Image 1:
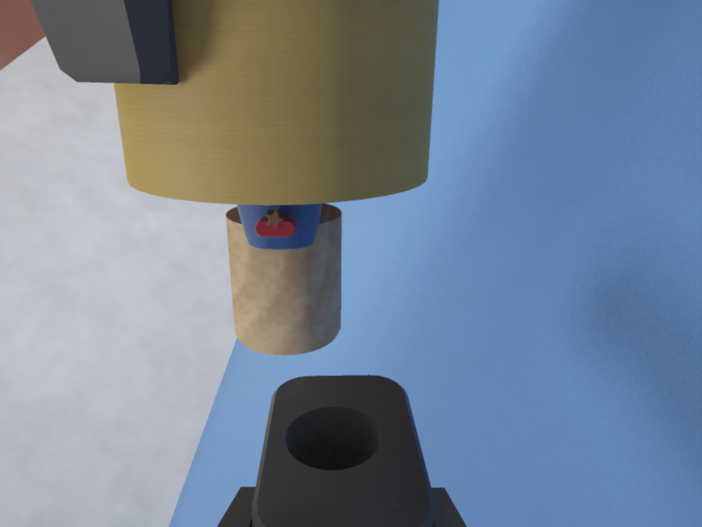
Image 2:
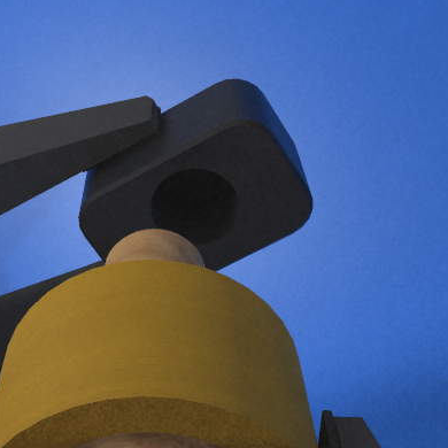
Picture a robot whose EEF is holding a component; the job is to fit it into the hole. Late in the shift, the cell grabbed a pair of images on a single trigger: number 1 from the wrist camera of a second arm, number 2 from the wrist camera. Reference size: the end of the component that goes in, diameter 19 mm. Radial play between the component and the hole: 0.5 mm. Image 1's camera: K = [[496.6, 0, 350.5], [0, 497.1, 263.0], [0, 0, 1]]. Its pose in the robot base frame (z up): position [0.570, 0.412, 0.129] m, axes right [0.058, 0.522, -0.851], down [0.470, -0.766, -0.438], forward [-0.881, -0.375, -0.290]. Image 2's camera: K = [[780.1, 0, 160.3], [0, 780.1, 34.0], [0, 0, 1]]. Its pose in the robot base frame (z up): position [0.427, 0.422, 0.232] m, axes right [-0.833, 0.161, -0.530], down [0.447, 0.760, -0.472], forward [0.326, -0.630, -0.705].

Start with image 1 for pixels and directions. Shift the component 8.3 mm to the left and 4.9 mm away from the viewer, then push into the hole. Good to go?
Not yet. That move goes the wrong way. Move the component 8.3 mm to the right and 4.9 mm away from the viewer. Then push it straight in.
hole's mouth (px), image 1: [333, 435]
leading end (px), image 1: [288, 330]
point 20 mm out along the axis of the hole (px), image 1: [332, 351]
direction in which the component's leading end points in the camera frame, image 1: [-0.01, 0.94, 0.34]
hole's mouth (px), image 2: [194, 207]
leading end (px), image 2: [154, 269]
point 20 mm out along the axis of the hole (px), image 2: [198, 263]
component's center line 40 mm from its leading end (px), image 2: [150, 446]
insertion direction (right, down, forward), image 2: [0.01, -0.35, 0.94]
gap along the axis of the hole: 27.5 mm
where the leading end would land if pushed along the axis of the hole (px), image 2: [156, 191]
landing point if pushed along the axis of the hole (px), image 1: [292, 453]
